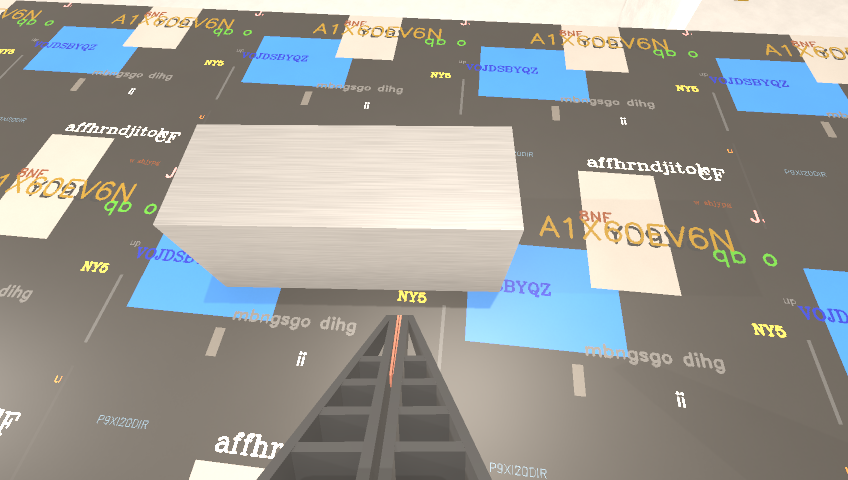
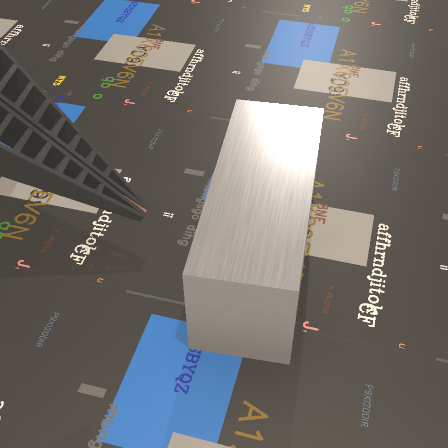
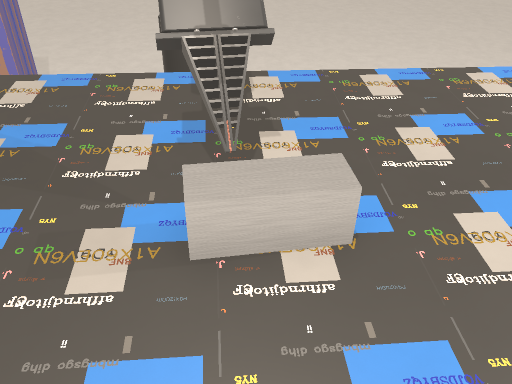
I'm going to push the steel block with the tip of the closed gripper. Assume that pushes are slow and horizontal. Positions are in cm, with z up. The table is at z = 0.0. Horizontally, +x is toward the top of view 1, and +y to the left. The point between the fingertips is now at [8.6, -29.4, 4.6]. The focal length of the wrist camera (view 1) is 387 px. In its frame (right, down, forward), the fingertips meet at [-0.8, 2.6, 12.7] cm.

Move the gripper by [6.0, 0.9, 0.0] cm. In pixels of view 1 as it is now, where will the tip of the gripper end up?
[382, 175]

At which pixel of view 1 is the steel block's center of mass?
[357, 213]

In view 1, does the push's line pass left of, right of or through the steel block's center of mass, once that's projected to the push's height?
Right of it

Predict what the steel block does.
It slides, and turns counterclockwise by about 20° (seen from above).
